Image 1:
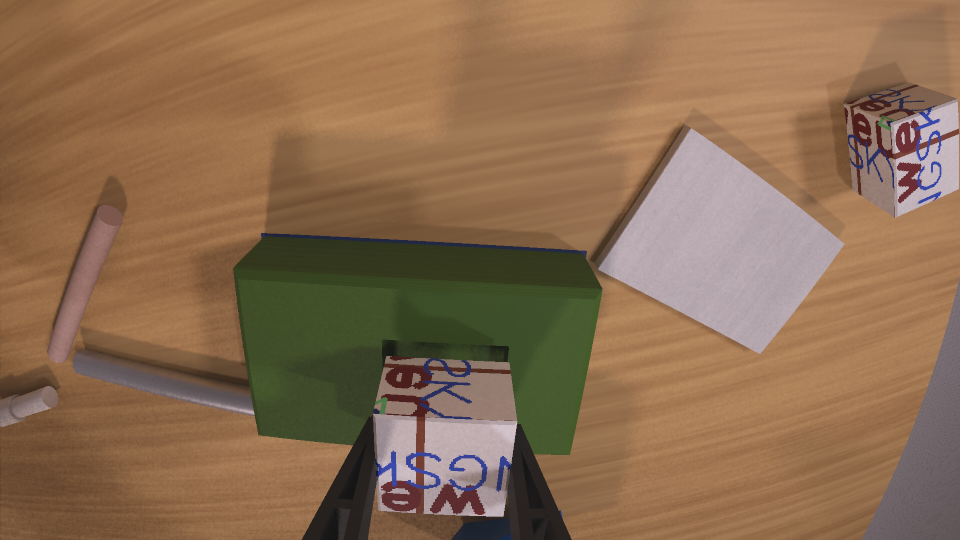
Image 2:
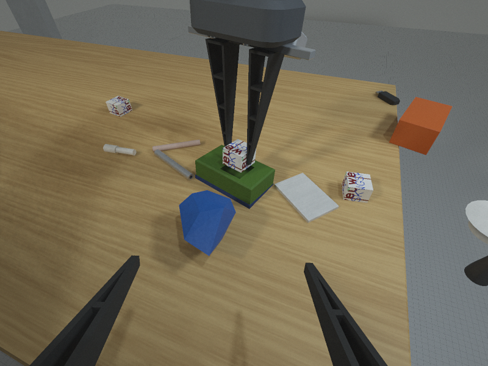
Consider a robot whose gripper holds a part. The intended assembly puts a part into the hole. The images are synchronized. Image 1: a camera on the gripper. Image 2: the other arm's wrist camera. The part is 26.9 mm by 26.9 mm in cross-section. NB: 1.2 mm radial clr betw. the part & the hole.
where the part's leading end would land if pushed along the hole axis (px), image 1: (446, 390)
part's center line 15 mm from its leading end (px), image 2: (239, 152)
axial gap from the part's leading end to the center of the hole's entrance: 7 mm

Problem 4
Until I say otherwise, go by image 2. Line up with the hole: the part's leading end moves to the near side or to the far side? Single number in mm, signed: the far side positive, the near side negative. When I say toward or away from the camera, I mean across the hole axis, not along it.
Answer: -1

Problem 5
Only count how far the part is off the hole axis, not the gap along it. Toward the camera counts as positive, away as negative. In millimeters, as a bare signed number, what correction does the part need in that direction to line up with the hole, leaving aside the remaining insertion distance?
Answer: 1
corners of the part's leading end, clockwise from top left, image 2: (223, 163), (237, 154), (254, 162), (240, 172)
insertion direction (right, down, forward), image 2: [-0.05, 0.77, 0.64]
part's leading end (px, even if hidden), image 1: (445, 407)
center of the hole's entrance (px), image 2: (237, 168)
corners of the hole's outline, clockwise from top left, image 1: (381, 339), (509, 346), (498, 443), (384, 437)
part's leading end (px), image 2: (238, 163)
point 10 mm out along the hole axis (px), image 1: (441, 420)
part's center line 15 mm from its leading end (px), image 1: (443, 449)
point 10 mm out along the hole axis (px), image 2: (237, 161)
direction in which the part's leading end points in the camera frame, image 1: [-0.02, -0.38, 0.92]
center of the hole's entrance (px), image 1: (443, 395)
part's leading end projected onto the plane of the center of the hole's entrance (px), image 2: (238, 167)
